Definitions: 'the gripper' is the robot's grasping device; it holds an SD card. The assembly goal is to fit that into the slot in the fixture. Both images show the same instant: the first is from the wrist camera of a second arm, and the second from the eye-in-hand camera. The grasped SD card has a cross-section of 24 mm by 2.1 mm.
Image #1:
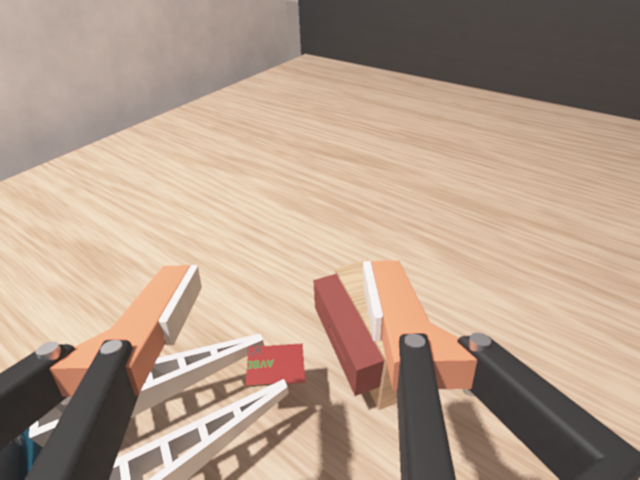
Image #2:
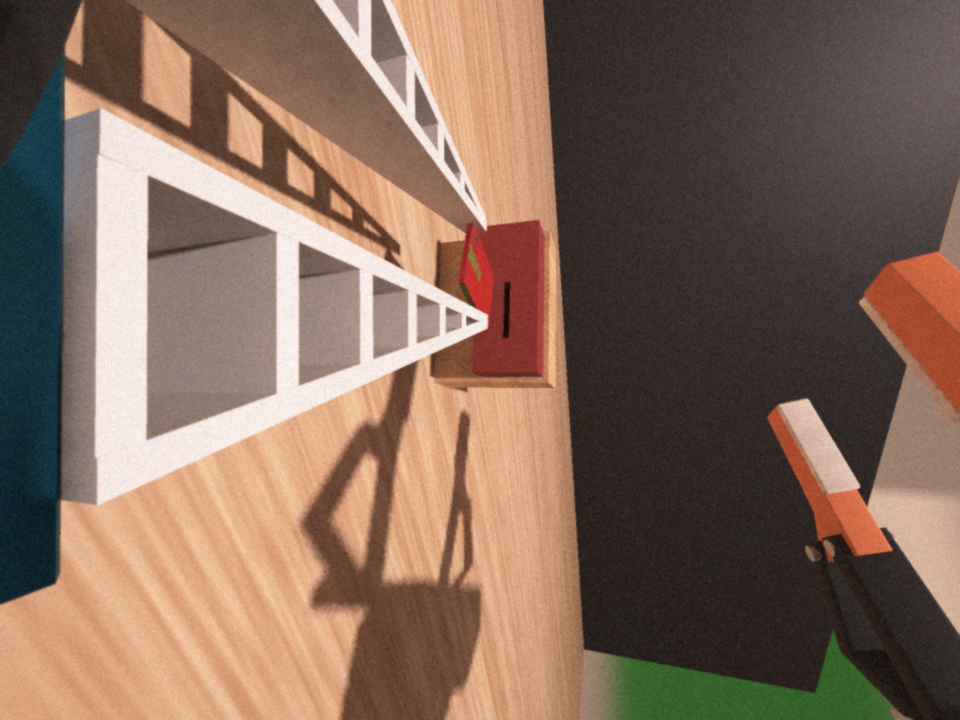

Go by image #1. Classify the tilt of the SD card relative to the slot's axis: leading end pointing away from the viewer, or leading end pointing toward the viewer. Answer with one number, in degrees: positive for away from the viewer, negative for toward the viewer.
-6
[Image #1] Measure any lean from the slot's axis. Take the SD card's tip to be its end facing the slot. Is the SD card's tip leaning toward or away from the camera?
It's leaning toward the camera.
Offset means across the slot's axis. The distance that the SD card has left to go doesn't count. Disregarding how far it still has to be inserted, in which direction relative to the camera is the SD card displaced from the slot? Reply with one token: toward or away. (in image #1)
toward
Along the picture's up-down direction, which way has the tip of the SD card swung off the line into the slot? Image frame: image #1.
Downward
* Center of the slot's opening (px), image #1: (336, 342)
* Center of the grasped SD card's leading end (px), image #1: (304, 362)
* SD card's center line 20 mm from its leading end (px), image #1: (268, 364)
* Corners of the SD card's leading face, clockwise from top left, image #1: (302, 343), (305, 381), (305, 383), (302, 345)
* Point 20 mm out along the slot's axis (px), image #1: (304, 353)
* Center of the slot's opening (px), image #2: (506, 309)
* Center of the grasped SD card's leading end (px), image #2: (488, 304)
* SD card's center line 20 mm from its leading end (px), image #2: (475, 273)
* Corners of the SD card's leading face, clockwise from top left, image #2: (488, 278), (494, 278), (488, 332), (482, 332)
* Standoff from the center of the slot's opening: 21.7 mm
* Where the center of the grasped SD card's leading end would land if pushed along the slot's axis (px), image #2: (502, 319)
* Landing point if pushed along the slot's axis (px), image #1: (339, 350)
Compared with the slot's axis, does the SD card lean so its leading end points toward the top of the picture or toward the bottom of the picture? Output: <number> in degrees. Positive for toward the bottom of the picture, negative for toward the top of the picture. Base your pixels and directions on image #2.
15
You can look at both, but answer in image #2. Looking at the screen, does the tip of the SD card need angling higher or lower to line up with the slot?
Higher
